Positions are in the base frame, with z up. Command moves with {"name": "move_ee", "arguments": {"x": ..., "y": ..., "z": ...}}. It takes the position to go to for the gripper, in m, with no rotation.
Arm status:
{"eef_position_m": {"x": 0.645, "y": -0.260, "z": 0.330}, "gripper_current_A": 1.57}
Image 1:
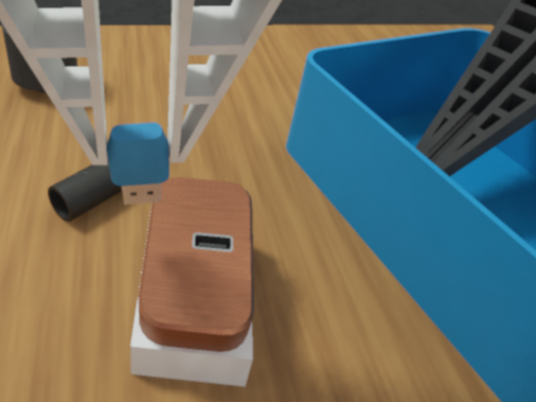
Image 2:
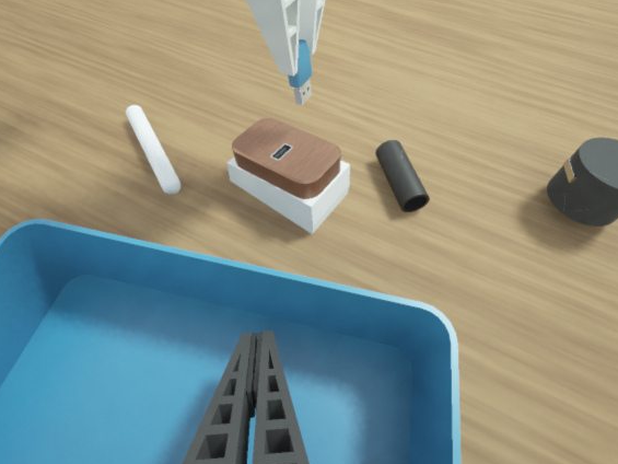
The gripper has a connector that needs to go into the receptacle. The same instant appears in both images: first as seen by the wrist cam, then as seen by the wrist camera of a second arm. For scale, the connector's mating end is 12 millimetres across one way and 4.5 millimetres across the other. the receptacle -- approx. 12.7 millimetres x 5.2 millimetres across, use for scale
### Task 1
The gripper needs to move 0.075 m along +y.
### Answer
{"name": "move_ee", "arguments": {"x": 0.645, "y": -0.185, "z": 0.330}}
